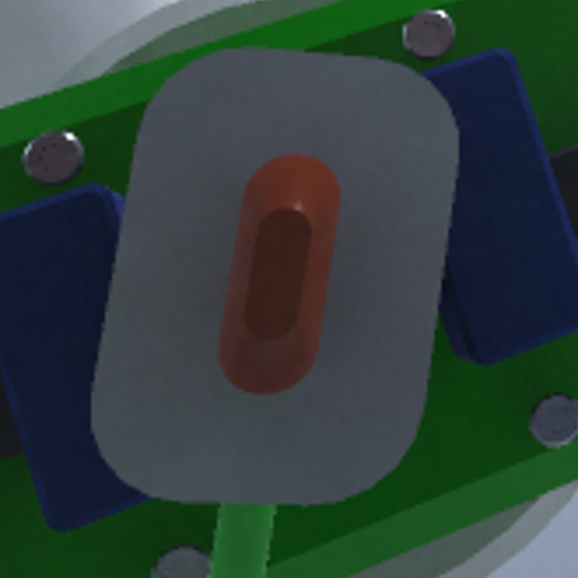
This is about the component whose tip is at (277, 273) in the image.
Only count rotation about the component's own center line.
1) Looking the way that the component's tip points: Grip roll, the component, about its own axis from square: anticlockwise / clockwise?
Anticlockwise
